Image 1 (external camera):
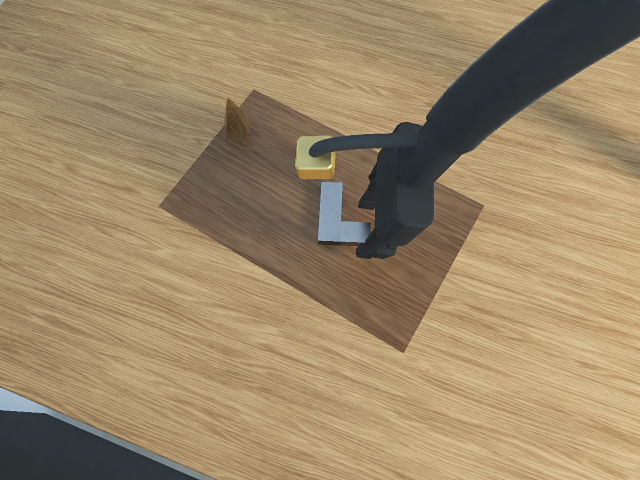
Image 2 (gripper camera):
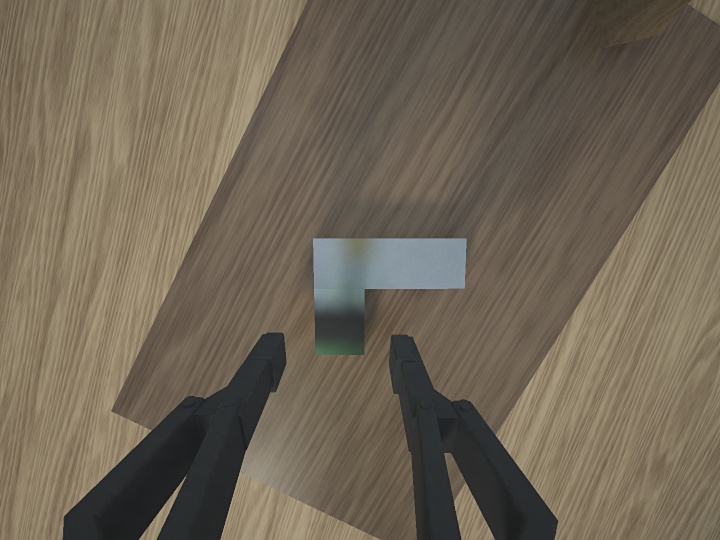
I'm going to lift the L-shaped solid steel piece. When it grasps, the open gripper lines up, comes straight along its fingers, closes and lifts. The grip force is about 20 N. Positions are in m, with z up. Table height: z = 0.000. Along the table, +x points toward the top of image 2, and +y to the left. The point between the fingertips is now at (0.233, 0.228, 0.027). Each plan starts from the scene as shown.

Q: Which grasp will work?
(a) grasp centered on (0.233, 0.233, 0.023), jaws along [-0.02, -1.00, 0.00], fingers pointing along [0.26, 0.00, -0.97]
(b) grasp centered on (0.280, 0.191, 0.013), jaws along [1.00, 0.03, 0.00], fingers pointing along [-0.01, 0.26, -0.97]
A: (b)

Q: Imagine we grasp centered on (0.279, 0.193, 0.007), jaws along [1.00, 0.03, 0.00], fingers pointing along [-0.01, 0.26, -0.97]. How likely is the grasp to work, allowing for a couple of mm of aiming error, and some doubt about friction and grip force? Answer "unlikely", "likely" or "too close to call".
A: likely

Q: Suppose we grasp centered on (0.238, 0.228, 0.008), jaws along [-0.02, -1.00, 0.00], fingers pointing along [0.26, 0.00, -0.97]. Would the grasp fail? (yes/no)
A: no

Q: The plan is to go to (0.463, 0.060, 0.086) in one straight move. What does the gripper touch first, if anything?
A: Nothing

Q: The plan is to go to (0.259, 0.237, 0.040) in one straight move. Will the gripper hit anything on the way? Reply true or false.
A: false

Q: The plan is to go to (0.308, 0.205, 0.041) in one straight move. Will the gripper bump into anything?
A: No
